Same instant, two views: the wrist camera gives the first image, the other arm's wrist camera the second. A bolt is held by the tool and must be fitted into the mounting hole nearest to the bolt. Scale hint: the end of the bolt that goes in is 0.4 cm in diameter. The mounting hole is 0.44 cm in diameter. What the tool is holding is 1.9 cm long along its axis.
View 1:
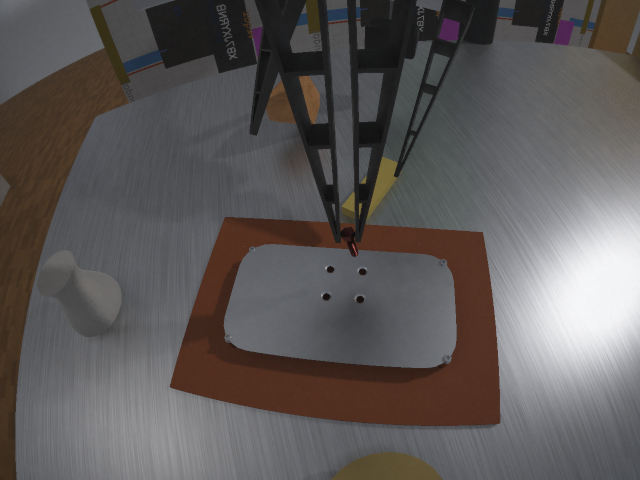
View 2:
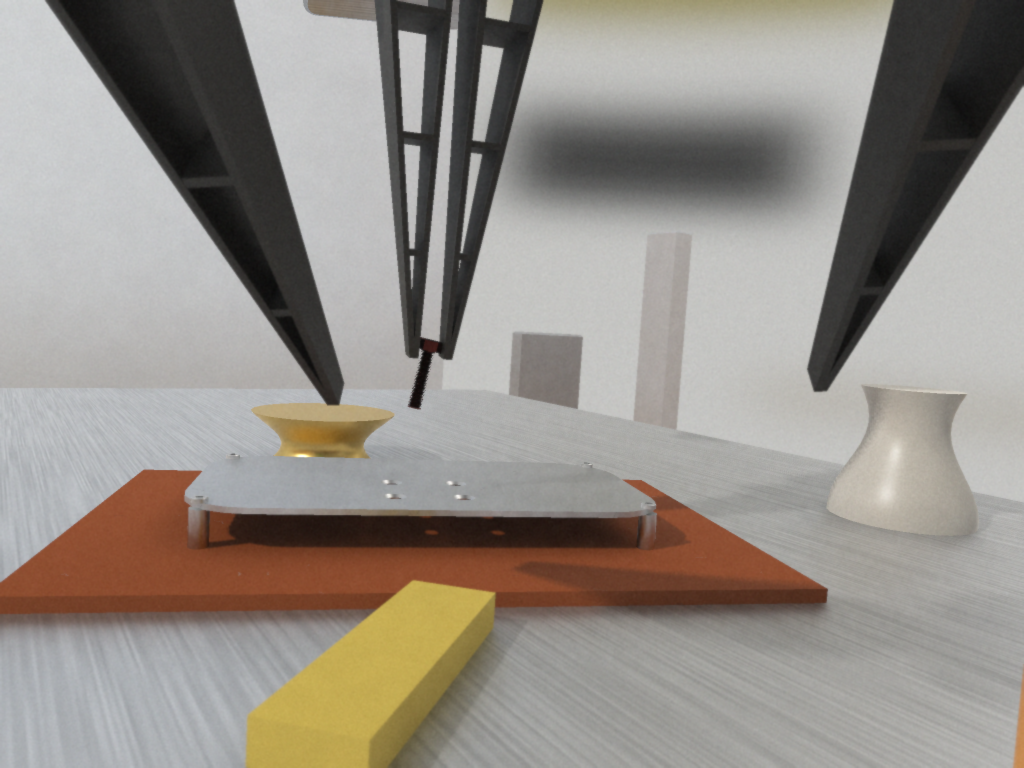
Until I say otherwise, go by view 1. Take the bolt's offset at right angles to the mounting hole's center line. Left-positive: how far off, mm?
4.4 mm
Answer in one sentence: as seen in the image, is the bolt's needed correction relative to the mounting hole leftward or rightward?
Its needed correction is rightward.
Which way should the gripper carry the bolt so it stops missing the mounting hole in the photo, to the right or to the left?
It should carry it to the right.
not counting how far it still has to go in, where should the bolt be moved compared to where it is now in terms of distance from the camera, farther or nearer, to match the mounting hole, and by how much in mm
farther, 3.6 mm
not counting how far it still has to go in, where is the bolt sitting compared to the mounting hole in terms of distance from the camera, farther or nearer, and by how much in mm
nearer, 3.6 mm
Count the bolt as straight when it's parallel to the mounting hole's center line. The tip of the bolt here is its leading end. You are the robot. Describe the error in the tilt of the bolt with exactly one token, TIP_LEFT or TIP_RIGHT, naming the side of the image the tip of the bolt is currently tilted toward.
TIP_RIGHT
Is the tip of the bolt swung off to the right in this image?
Yes.
